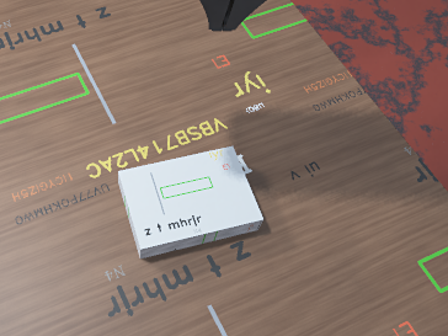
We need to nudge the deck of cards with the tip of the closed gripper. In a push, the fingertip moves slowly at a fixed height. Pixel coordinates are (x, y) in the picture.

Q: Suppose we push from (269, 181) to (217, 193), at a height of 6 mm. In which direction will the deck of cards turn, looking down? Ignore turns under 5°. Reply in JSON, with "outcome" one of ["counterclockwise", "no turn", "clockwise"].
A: {"outcome": "no turn"}
